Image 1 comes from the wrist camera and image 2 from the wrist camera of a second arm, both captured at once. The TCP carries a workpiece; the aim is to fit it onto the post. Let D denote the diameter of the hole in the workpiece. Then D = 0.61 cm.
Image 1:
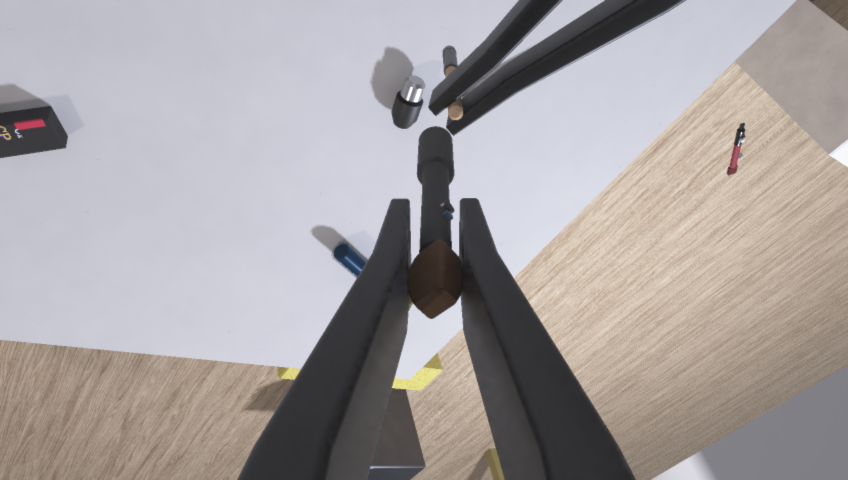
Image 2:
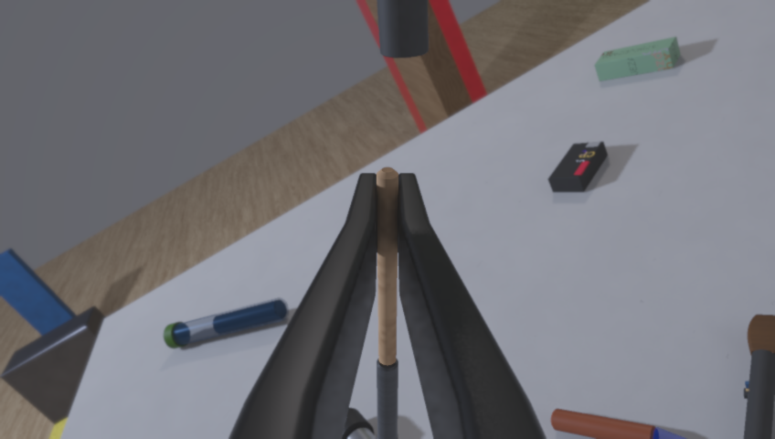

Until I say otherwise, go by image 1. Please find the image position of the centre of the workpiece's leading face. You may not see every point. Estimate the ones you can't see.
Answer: (435, 141)
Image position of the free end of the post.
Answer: (455, 113)
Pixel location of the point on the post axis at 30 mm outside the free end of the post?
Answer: (458, 140)
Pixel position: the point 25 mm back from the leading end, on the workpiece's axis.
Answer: (435, 175)
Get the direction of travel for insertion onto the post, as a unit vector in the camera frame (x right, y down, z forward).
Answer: [0.01, -0.47, 0.88]
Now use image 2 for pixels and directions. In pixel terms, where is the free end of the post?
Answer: (387, 169)
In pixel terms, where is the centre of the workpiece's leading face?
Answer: (404, 52)
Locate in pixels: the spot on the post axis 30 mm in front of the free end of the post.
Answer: (387, 50)
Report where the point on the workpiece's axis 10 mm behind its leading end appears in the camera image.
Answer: (402, 7)
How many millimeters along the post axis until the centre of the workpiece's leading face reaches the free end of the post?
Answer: 27.8 mm
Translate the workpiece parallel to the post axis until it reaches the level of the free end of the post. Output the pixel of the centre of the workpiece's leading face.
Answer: (402, 158)
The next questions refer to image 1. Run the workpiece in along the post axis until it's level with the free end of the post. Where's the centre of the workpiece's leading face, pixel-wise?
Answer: (435, 117)
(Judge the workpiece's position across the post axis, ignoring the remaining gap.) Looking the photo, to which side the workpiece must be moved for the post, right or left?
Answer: Right
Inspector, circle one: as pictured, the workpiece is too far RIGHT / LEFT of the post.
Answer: Left
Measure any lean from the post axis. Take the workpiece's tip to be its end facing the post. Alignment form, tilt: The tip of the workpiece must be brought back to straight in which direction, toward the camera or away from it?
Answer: The tip must be brought back 5° away from the camera.
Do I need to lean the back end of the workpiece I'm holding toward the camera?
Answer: Yes.
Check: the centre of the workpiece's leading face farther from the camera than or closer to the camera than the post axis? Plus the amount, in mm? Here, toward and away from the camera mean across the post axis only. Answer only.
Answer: 0.8 mm farther
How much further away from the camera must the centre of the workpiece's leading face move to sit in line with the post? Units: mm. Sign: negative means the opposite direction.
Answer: -0.8
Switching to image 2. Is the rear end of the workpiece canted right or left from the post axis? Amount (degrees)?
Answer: 3 degrees left
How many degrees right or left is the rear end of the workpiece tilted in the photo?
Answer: 3° left.
